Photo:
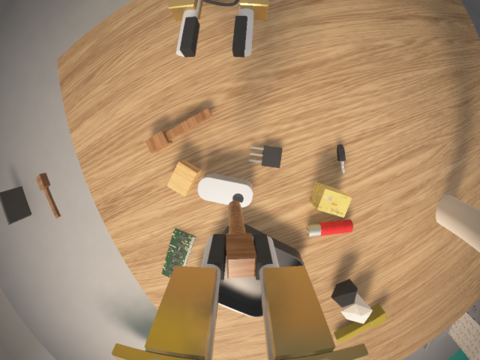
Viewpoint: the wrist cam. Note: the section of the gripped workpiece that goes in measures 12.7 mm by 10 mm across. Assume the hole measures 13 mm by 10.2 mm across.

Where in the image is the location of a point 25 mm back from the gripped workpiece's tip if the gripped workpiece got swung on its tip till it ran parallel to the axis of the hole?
(232, 214)
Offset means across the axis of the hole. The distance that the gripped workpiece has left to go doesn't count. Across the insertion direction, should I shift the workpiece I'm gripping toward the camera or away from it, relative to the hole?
I should shift it away from the camera.
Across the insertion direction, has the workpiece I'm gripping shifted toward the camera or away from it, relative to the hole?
It has shifted toward the camera.
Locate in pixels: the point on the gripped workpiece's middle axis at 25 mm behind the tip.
(235, 218)
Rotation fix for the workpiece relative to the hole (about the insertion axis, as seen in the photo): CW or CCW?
CW
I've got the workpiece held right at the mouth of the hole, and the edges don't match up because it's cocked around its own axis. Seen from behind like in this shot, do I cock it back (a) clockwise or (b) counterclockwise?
a
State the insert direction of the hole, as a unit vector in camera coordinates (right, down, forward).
[0.05, -0.18, 0.98]
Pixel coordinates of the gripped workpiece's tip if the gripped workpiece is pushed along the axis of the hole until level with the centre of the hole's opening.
(236, 196)
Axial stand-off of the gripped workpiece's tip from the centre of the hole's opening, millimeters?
Can't tell exactly from this far: about 15 to 40 mm. A closer look would help.
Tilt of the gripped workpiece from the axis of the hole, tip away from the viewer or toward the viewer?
Toward
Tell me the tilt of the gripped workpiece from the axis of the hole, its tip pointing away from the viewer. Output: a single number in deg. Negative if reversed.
-6
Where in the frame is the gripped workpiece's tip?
(234, 206)
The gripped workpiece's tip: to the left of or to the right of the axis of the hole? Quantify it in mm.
2 mm left
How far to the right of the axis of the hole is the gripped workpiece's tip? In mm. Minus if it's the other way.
-2
